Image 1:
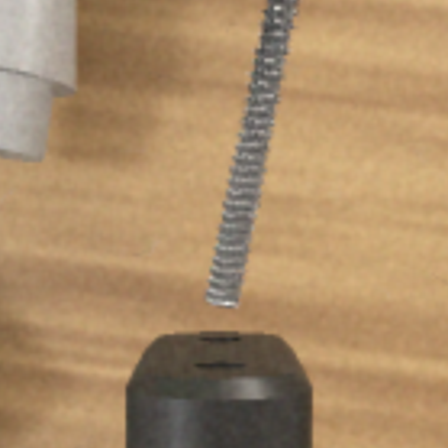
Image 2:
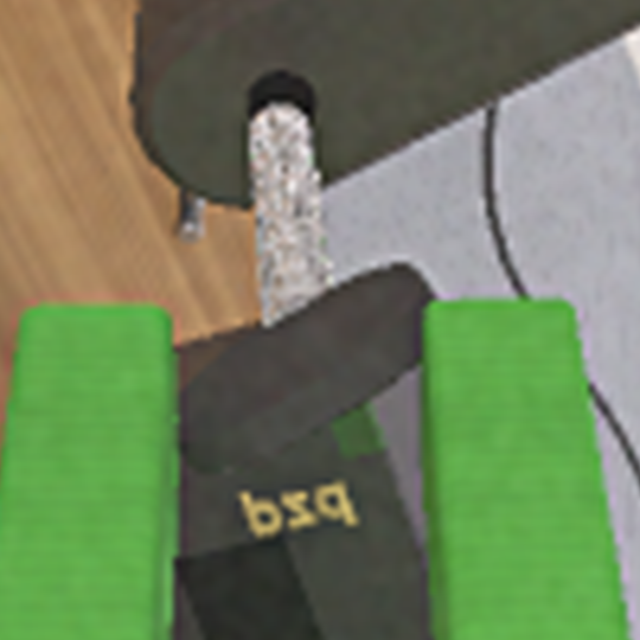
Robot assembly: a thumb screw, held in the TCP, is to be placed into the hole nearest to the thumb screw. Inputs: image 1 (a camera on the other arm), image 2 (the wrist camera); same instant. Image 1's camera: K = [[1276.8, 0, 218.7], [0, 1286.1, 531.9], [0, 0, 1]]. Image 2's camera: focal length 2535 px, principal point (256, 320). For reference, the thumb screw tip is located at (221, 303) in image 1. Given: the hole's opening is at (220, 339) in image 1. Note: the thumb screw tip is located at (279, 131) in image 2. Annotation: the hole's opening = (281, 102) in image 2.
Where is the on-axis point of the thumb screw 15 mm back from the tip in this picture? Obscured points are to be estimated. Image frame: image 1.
(250, 157)
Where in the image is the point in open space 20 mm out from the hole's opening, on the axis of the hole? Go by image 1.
(220, 141)
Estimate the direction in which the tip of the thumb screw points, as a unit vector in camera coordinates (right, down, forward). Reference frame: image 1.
[-0.20, 0.90, 0.39]
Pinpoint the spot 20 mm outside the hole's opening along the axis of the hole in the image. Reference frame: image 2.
(282, 276)
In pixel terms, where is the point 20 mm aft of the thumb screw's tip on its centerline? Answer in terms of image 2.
(290, 236)
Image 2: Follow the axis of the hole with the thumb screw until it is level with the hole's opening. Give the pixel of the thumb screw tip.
(279, 101)
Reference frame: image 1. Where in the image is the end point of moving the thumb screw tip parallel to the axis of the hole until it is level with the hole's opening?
(221, 339)
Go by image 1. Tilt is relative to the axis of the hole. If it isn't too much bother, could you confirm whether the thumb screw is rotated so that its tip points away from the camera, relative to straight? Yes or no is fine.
Yes
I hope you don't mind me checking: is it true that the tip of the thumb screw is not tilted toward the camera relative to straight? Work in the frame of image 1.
Yes
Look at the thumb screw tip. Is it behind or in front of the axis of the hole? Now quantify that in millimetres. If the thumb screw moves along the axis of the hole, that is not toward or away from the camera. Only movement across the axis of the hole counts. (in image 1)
0 mm
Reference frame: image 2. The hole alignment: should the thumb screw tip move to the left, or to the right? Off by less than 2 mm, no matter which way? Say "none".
none
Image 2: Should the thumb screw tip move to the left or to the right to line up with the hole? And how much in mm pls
0 mm
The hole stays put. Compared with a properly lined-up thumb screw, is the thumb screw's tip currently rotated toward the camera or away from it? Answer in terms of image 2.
The tip is rotated 14° away from the camera.
